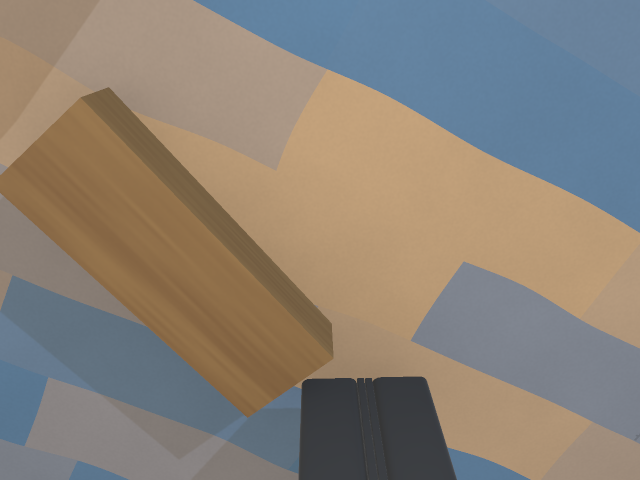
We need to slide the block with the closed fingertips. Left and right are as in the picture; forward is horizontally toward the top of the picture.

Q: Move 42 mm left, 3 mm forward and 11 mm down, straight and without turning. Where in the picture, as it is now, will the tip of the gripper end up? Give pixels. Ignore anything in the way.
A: (199, 376)

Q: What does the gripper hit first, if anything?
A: The block
